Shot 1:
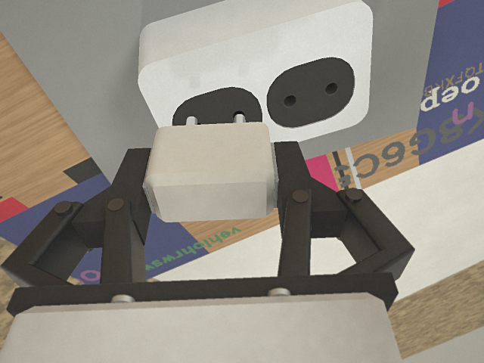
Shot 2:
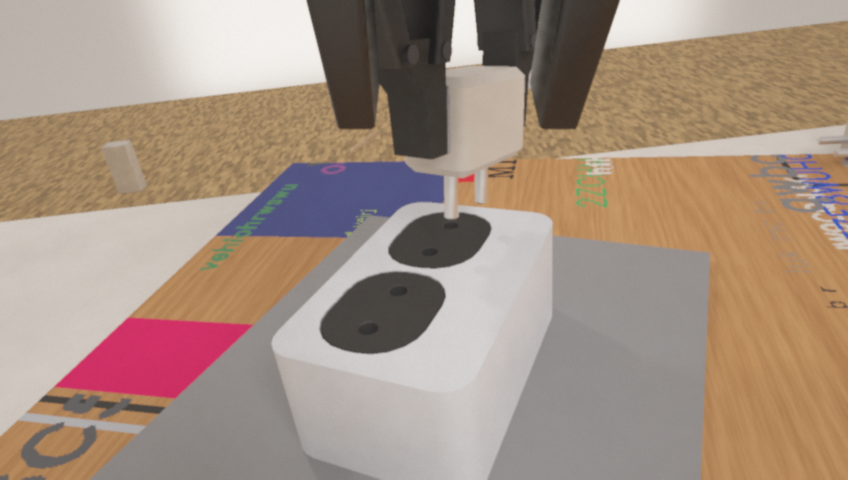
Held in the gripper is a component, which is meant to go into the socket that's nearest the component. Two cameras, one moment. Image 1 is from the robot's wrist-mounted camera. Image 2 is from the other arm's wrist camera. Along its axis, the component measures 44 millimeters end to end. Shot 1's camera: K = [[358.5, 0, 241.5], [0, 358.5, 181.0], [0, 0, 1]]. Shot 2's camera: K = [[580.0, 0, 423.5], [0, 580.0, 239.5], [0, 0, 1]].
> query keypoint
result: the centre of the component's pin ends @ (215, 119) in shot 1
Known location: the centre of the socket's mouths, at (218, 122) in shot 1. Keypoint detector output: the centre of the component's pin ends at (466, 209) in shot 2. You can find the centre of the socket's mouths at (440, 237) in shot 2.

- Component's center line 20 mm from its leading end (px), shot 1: (214, 152)
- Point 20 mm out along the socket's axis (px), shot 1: (224, 151)
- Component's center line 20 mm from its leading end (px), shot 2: (466, 149)
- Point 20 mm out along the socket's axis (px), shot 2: (434, 184)
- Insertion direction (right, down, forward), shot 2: [0.11, 0.87, 0.48]
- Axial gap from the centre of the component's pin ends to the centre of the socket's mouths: 11.9 mm
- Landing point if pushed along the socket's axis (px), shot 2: (469, 241)
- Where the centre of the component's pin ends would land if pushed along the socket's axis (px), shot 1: (212, 102)
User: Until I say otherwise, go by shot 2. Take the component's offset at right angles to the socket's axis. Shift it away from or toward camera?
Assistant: Away
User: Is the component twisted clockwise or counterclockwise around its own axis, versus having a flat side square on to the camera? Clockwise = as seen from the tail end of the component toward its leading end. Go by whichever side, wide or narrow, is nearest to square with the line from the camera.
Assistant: Clockwise
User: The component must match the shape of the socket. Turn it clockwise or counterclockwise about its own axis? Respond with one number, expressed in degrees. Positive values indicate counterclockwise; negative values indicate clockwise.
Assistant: 10
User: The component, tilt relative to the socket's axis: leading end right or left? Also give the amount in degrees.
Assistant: 4 degrees left
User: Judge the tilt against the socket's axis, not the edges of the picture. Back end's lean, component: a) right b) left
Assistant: a
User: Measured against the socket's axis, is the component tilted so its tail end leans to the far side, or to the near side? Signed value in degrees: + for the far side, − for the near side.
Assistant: 8
